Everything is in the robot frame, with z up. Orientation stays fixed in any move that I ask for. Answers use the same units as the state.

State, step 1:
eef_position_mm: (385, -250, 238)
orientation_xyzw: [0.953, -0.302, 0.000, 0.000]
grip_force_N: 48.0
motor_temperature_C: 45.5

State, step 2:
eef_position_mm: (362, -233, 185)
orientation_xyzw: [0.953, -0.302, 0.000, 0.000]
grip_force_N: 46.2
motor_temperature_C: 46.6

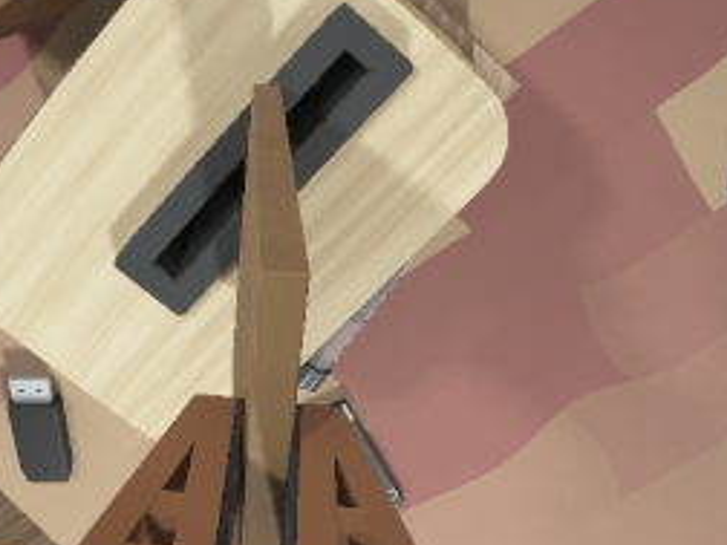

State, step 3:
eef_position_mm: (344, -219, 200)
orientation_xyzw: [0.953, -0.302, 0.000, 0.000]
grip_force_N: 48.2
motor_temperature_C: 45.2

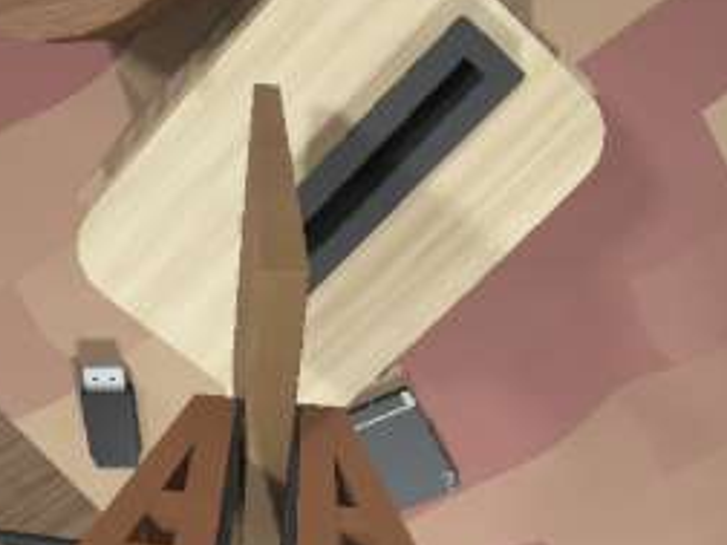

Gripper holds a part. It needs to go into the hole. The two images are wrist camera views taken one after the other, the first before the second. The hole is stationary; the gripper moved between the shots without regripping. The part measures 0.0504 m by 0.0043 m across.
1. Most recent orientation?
[0.953, -0.302, 0.000, 0.000]

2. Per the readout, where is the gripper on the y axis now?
-219 mm

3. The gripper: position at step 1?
(385, -250, 238)
